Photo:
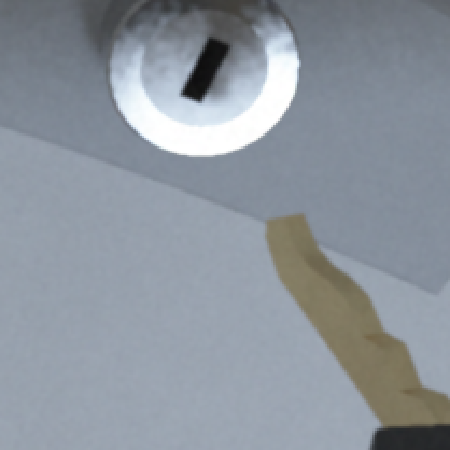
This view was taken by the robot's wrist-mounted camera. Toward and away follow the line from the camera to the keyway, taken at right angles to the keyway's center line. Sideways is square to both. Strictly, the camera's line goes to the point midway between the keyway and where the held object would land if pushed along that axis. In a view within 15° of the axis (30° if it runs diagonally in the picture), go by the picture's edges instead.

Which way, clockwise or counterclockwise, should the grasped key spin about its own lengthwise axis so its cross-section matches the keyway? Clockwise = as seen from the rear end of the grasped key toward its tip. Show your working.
Across its tip, its midline runs from [265, 228] to [286, 224]
Matched to the keyway, that would run from [266, 224] to [284, 229]
So it's rolled about 27° counterclockwise
Answer: Clockwise
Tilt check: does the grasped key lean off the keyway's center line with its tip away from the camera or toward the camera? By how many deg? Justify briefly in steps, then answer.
Tip at [275, 226]
20 mm back along its center line: [387, 375]
If it were straight, that would be at [330, 363]
The difference has a component of 36.8 px away from the camera
At about 11.23 px/mm, that's 36.8 / 11.23 = 3.3 mm
Its rear end leans asin(3.3 / 20) = 9° that way, so its tip points toward the camera
Answer: Toward, 9°
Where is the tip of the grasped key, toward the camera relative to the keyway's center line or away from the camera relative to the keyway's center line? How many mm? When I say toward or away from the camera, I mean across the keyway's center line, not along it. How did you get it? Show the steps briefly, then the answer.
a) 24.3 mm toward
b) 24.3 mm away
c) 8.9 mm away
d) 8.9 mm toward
Tip at [275, 226], keyway at [205, 70]
Gap along the axis ≈ 16.9 mm
Pushed straight in, it lands at [242, 146]
Its miss has a component of 85.0 px away from the camera
Scale that way ≈ 9.57 px/mm
Offset = 85.0 / 9.57 = 8.9 mm
Answer: c
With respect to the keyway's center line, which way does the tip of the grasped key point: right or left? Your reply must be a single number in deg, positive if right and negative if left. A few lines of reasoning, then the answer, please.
Tip at [275, 226]
20 mm back along its center line: [387, 375]
If it were straight, that would be at [330, 363]
The difference has a component of 50.4 px right
At about 14.22 px/mm, that's 50.4 / 14.22 = 3.5 mm
Its rear end leans asin(3.5 / 20) = 10° that way, so its tip points left
Answer: -10
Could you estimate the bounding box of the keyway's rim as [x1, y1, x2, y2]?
[178, 35, 231, 104]
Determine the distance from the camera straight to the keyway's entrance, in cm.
10.2 cm
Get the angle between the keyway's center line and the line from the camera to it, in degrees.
21°
